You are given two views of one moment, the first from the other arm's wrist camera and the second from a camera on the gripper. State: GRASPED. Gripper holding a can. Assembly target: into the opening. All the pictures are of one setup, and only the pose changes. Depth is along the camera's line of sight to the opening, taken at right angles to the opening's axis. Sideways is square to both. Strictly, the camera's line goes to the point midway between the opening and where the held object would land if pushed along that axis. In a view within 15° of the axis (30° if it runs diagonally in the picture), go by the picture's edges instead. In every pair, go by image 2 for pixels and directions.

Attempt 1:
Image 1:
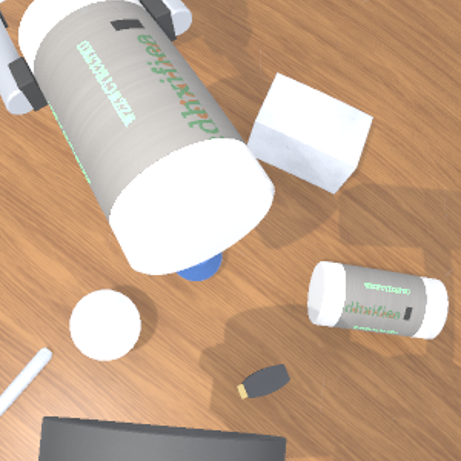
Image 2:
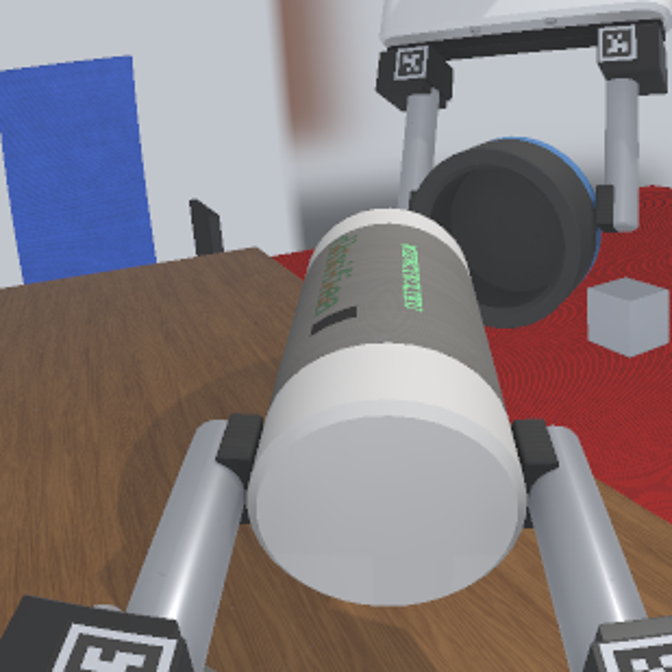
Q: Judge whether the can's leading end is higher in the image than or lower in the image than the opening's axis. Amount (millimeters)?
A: 6.9 mm higher
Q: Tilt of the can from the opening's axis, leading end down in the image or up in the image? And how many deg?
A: 20.1 deg up
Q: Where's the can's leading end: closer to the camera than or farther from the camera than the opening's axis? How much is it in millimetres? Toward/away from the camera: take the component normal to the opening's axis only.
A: 5.1 mm farther
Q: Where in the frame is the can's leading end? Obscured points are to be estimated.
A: [387, 284]
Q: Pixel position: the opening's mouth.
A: [490, 241]
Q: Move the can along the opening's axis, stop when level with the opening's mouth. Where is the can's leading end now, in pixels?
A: [470, 232]

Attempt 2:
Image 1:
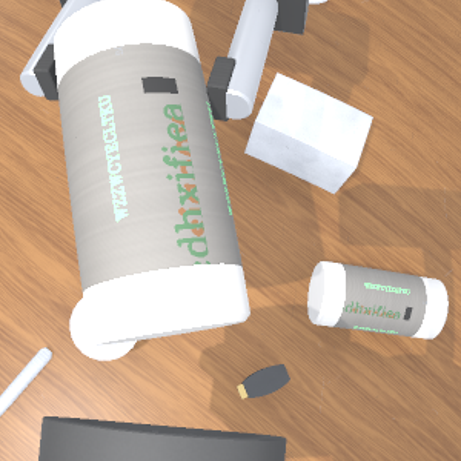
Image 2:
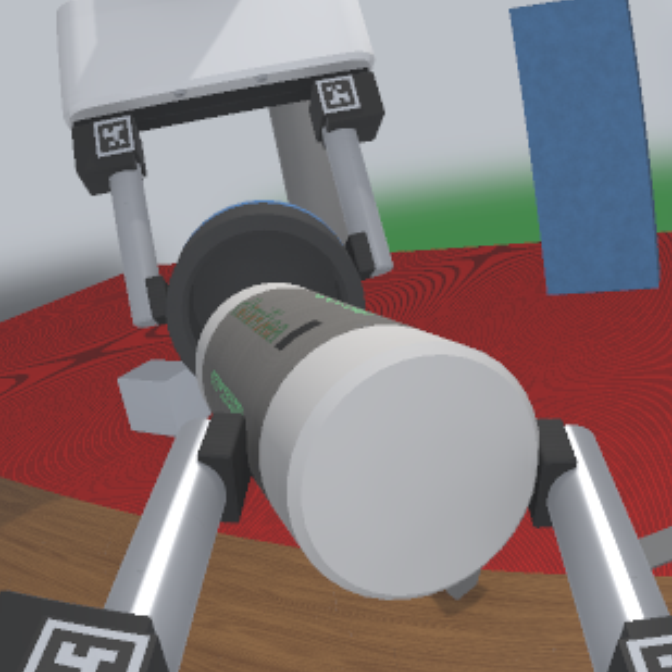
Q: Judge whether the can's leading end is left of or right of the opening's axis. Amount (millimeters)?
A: 1.4 mm right
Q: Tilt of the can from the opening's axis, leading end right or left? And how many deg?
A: 13.0 deg left
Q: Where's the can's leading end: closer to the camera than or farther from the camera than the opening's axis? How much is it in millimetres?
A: 7.0 mm farther
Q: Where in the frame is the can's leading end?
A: [274, 361]
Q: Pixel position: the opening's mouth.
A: [265, 312]
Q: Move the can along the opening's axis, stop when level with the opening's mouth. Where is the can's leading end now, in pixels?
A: [271, 331]

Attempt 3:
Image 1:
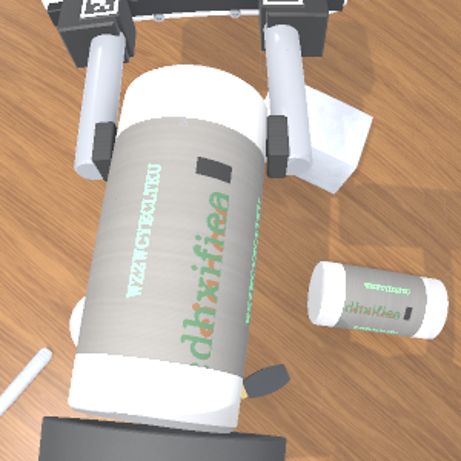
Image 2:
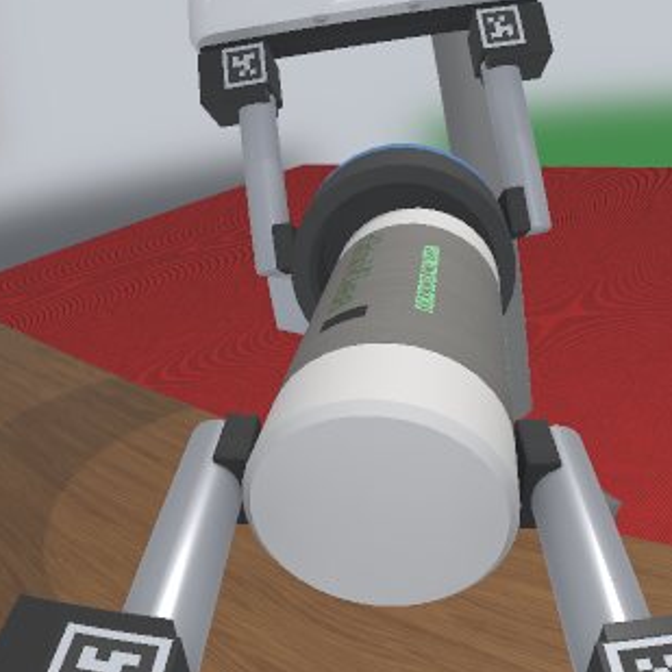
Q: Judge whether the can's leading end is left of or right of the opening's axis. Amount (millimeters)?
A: 4.7 mm right
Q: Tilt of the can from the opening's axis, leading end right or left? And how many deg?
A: 3.2 deg right
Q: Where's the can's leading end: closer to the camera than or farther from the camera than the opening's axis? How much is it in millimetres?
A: 2.5 mm farther
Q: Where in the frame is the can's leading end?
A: [417, 283]
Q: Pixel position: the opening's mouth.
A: [402, 274]
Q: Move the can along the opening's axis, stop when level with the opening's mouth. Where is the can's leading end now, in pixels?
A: [417, 282]

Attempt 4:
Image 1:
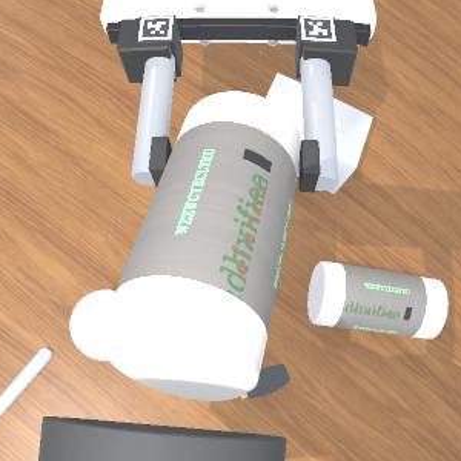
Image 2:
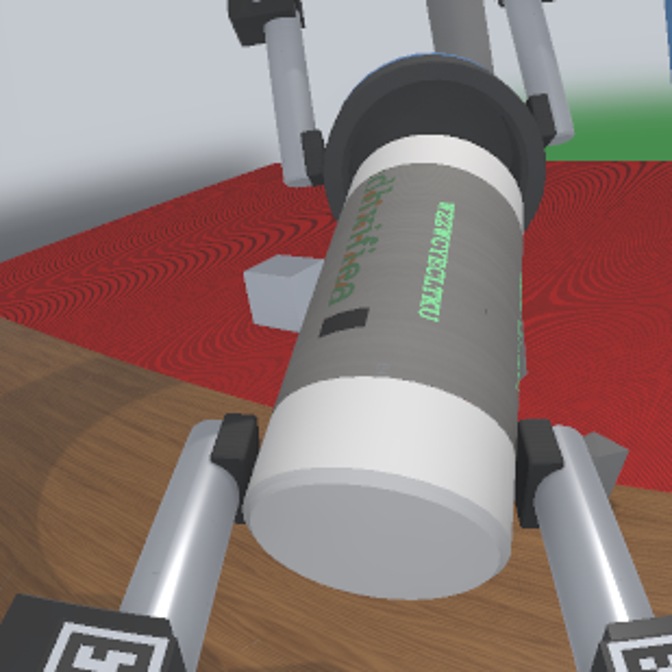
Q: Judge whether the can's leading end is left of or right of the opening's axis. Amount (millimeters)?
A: 2.1 mm left
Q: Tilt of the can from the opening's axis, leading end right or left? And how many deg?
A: 12.9 deg right
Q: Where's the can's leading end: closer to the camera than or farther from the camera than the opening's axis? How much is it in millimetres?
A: 4.9 mm farther
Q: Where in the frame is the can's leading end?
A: [436, 206]
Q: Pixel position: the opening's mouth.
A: [435, 173]
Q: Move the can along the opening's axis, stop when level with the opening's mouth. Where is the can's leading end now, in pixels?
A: [432, 189]

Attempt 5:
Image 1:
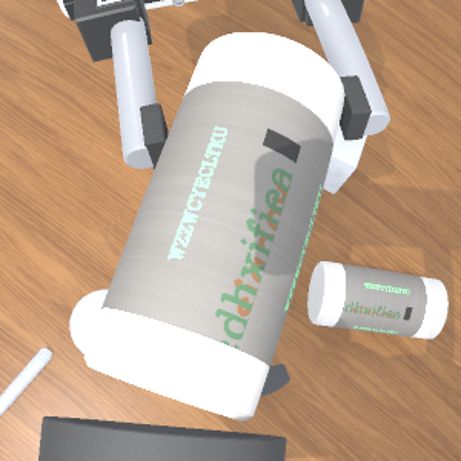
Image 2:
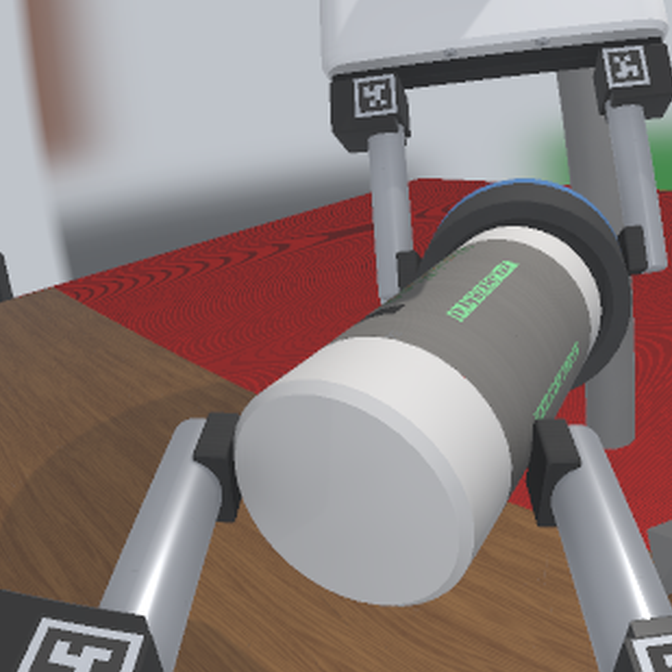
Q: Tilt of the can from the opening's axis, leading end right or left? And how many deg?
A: 14.8 deg right
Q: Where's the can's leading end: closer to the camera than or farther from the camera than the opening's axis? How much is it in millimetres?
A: 5.1 mm closer
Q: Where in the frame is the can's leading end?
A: [520, 304]
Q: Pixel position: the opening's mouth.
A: [521, 306]
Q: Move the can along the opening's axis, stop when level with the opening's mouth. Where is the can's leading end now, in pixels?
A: [522, 292]

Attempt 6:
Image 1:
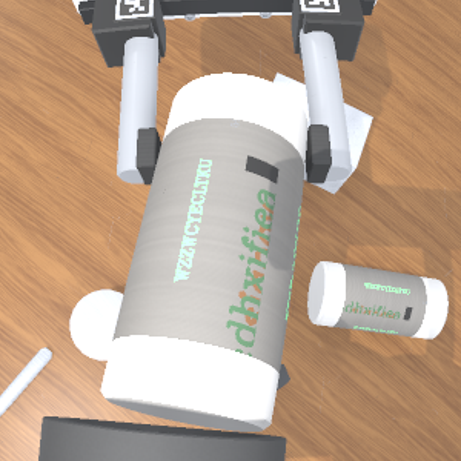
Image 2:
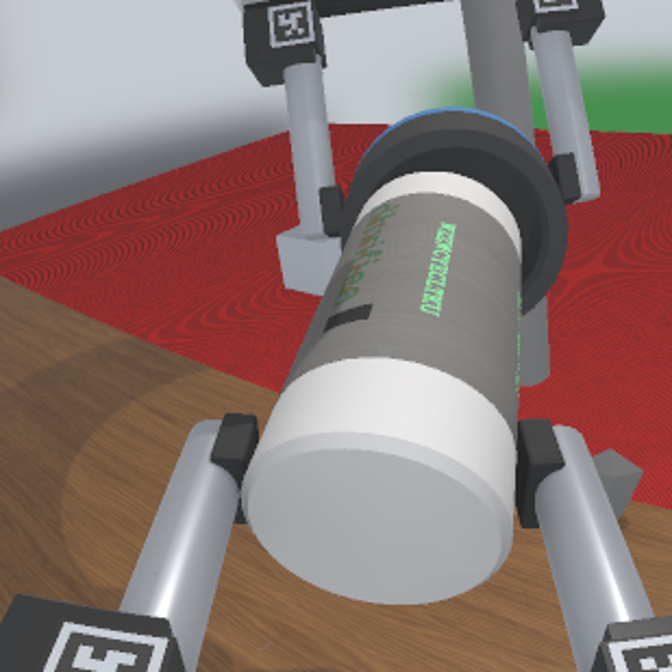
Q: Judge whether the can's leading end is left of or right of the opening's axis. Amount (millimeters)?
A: 5.3 mm left
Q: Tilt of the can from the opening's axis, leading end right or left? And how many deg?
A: 6.6 deg right
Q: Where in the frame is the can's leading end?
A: [437, 245]
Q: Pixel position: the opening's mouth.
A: [454, 239]
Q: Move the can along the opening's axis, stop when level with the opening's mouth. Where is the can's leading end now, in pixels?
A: [437, 240]
